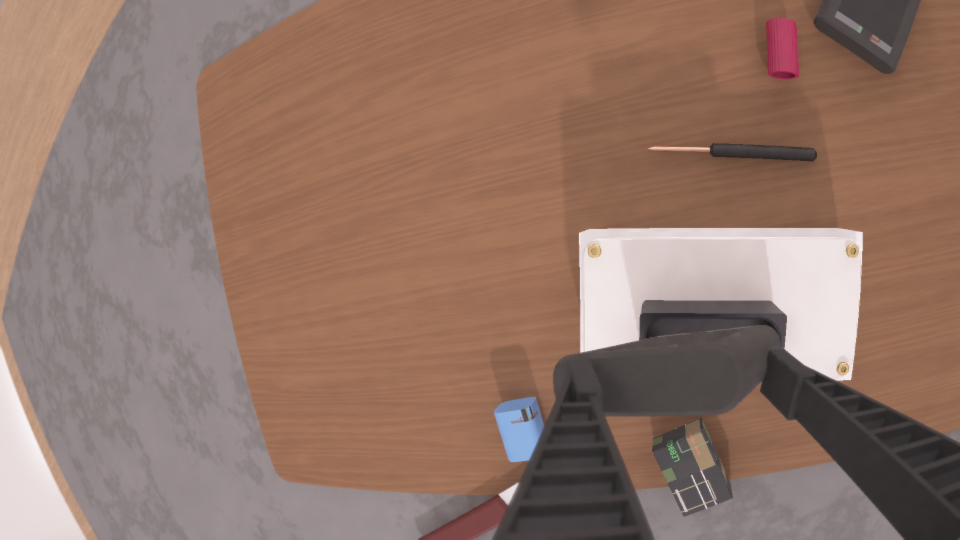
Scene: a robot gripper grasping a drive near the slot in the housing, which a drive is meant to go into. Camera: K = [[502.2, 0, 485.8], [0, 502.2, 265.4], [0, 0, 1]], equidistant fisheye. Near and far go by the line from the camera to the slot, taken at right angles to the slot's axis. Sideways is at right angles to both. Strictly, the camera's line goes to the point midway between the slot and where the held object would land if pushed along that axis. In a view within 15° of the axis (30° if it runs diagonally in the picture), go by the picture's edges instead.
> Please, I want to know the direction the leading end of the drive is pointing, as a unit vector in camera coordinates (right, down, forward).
[0.66, 0.04, 0.75]

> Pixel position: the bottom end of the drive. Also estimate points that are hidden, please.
(711, 353)

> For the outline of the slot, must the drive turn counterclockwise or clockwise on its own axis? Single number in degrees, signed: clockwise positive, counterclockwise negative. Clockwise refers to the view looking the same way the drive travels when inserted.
10

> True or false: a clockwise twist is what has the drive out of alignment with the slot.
False

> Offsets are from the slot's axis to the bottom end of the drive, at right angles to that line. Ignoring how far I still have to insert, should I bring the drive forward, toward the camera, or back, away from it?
I should bring it back.

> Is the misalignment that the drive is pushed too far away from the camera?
No

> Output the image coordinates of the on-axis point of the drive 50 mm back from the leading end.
(658, 376)

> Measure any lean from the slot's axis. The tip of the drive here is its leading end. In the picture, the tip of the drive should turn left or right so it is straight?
left

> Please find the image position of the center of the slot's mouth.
(713, 345)

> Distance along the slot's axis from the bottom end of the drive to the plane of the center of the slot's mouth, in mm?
23.9 mm

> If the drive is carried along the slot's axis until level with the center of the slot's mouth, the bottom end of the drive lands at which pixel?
(705, 335)

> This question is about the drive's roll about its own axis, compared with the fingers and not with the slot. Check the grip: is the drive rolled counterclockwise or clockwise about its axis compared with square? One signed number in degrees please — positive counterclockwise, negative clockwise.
7

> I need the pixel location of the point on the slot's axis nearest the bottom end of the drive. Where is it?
(719, 364)

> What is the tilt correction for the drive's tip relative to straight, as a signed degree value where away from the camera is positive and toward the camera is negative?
-16°

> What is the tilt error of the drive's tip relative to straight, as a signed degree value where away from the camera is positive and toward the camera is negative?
+16°

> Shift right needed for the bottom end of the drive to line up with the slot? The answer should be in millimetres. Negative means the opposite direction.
1.6
